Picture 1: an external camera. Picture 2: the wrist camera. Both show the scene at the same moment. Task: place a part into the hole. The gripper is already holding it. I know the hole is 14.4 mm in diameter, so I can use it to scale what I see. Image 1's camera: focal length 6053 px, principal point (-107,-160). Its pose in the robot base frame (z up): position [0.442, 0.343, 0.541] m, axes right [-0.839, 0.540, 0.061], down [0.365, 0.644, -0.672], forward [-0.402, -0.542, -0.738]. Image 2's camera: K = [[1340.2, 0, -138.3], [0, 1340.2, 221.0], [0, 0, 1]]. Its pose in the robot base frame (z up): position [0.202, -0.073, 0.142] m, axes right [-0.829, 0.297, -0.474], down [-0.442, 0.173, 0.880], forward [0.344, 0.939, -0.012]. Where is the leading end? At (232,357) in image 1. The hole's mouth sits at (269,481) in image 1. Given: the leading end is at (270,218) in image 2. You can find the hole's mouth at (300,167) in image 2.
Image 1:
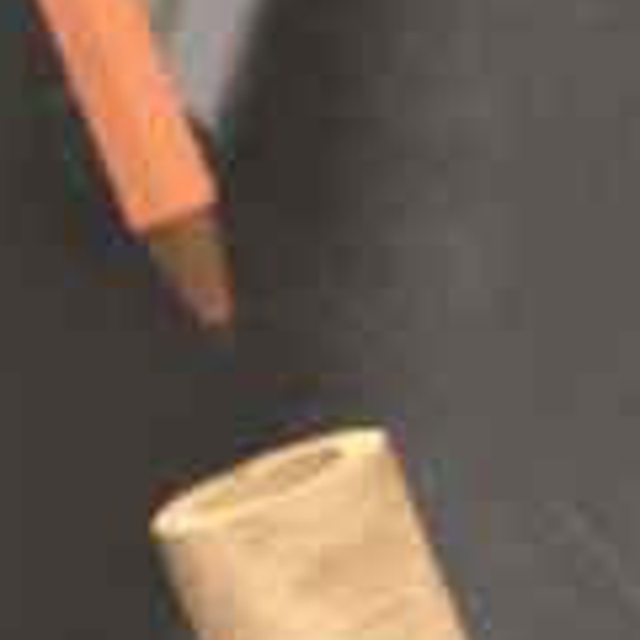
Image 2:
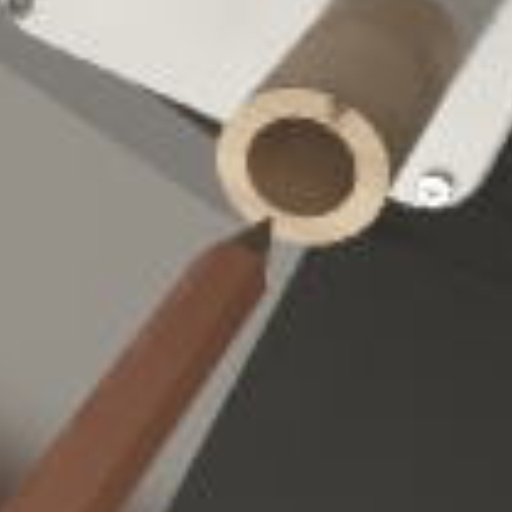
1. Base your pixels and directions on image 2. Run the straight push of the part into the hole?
Yes. It's lined up and straight, so guide it straight in.
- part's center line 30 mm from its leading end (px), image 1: (107,44)
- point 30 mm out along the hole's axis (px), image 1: (144,170)
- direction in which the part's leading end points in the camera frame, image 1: [0.37, 0.93, 0.07]
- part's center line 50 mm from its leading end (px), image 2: (108,445)
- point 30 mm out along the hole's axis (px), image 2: (221,276)
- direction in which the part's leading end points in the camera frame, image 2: [0.53, -0.44, 0.72]
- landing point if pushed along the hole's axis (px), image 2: (298,179)
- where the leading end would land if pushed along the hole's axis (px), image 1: (281,478)
